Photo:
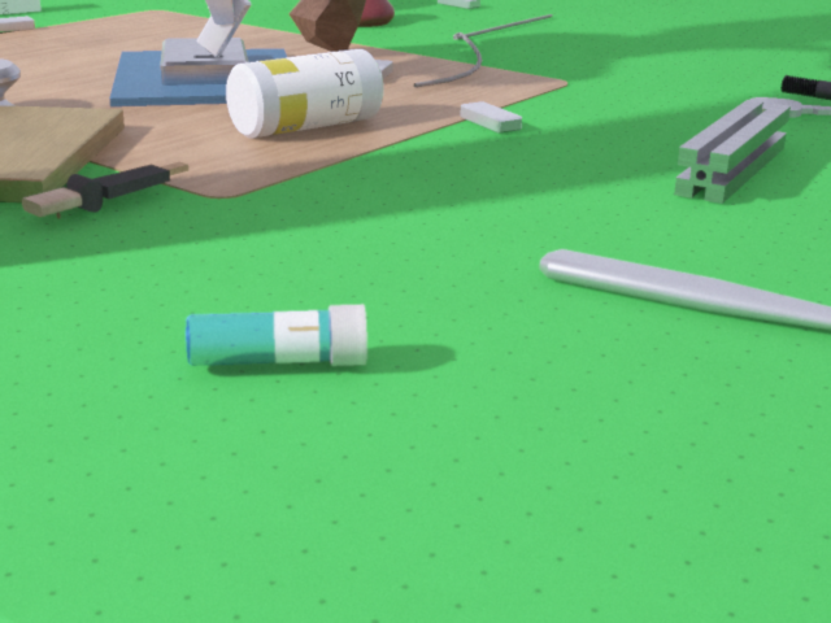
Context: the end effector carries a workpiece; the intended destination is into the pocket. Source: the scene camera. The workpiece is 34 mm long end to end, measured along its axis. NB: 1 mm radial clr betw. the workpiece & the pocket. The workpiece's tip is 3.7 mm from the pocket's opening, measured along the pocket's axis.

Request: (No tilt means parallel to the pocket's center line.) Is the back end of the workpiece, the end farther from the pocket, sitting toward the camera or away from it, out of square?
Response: Toward the camera

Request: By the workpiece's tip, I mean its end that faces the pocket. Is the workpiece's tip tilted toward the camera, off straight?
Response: No.

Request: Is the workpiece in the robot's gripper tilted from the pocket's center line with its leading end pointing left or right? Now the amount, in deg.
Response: Left, 32 deg

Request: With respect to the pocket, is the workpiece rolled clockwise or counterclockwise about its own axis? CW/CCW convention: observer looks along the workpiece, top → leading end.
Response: Clockwise

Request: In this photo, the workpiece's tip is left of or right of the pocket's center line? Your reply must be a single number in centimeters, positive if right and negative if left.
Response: 0.0

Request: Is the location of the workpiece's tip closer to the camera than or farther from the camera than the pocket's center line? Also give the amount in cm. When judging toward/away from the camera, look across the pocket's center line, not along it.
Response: Hard to tell from this view: probably between 0.6 cm closer and 0.9 cm farther. A closer look or another angle would help.

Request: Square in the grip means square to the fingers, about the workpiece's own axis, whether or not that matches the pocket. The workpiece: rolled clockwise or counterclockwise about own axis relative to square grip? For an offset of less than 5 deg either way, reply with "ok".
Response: Clockwise

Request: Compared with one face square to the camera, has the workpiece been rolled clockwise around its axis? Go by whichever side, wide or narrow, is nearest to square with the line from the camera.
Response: Yes

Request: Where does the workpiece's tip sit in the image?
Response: [208, 49]

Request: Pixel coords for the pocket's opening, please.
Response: [208, 56]

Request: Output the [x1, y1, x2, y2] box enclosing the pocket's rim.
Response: [193, 54, 223, 58]

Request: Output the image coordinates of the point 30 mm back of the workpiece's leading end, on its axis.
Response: [235, 2]

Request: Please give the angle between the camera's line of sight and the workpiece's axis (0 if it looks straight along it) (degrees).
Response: 72 deg

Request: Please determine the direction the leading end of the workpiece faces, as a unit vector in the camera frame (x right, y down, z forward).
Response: [-0.56, 0.73, 0.39]

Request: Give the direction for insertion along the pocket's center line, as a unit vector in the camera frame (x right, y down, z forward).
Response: [-0.02, 0.91, 0.41]

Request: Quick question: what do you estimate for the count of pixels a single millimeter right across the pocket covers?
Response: 1.9

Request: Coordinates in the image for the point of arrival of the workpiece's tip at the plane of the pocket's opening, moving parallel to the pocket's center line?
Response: [208, 56]
